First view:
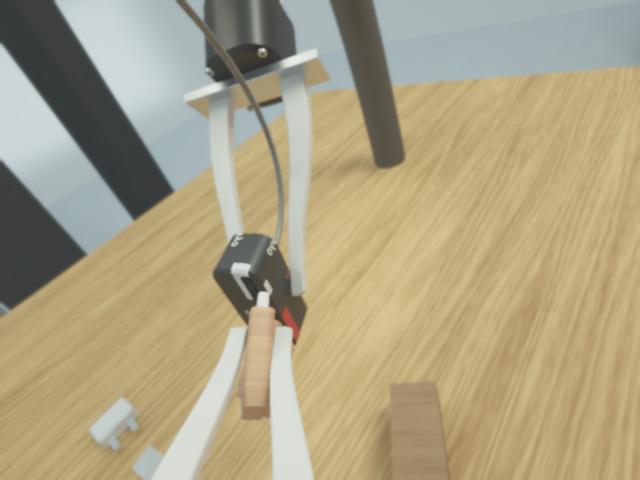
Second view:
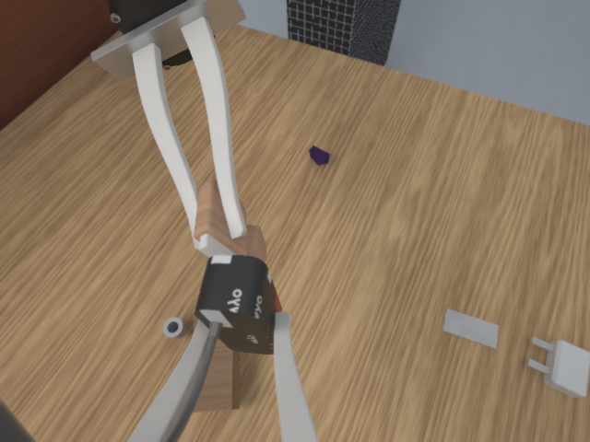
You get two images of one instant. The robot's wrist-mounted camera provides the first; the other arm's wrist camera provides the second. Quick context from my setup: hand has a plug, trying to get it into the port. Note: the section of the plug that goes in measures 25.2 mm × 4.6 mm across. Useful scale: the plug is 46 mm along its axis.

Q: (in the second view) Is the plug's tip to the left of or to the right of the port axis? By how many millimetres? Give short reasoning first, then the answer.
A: Tip at (221, 261), port at (228, 270)
Gap along the axis ≈ 4.7 mm
Pushed straight in, it lands at (218, 270)
Its miss has a component of 9.3 px left
Scale that way ≈ 2.25 px/mm
Offset = 9.3 / 2.25 = 4.1 mm
Answer: 4.1 mm left
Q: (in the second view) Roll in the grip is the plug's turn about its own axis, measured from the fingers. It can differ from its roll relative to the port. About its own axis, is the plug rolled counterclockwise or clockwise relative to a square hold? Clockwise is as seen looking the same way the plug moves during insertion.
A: clockwise
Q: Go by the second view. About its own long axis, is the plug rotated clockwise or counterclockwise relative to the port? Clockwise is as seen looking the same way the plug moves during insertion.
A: clockwise
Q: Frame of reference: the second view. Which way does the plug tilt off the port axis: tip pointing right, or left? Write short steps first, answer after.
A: Tip at (221, 261)
30 mm back along its center line: (223, 215)
If it were straight, that would be at (233, 208)
The difference has a component of 9.1 px left
At about 1.97 px/mm, that's 9.1 / 1.97 = 4.6 mm
Its rear end leans asin(4.6 / 30) = 9° that way, so its tip points right
Answer: right
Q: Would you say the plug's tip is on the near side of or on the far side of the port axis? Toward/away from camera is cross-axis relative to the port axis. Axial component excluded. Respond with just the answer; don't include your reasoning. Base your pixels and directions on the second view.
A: far side
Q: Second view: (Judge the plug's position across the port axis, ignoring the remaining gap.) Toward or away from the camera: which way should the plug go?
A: Toward the camera
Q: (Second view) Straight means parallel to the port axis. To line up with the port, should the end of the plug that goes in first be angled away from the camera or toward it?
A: away
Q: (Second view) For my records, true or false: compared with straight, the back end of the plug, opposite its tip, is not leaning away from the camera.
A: False
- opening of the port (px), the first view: (255, 294)
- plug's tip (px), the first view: (261, 304)
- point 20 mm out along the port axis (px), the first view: (238, 331)
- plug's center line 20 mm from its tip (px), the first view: (258, 347)
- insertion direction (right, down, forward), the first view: [0.25, -0.72, 0.65]
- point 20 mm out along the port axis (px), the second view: (237, 231)
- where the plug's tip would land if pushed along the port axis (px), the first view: (265, 296)
